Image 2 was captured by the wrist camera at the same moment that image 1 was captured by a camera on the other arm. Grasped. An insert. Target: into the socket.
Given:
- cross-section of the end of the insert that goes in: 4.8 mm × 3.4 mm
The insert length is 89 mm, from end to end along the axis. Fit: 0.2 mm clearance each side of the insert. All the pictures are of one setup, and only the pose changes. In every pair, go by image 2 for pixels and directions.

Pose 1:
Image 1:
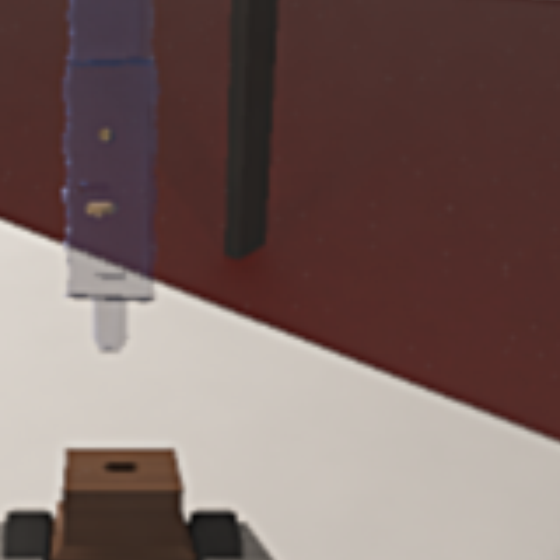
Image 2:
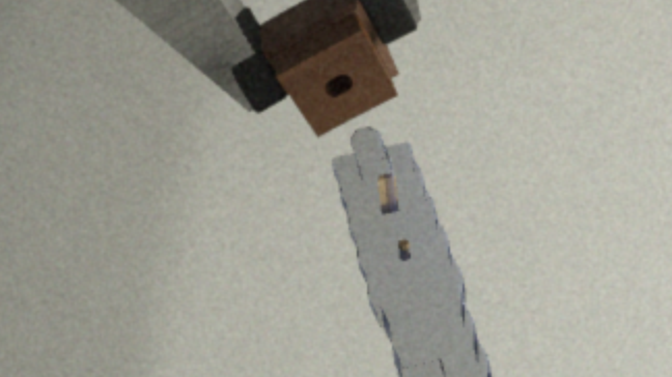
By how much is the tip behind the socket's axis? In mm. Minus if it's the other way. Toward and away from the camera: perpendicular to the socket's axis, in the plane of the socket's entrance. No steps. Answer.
0.3
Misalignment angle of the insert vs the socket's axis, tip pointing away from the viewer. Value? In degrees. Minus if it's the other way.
-4.1

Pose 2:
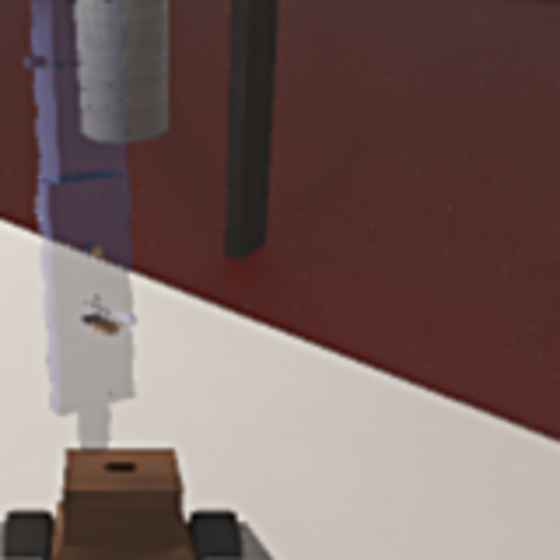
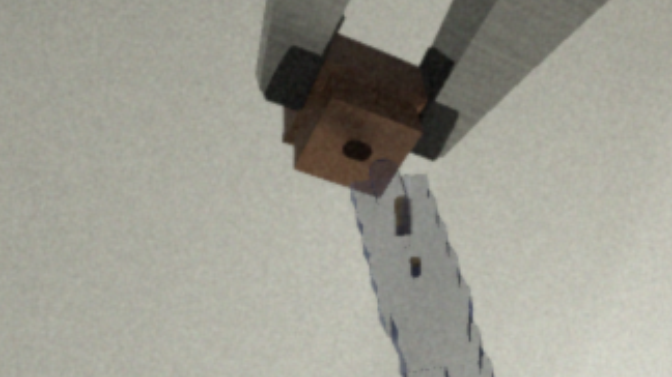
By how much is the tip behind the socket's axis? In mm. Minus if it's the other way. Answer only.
1.4
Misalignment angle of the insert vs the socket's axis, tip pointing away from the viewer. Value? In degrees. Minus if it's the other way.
2.9
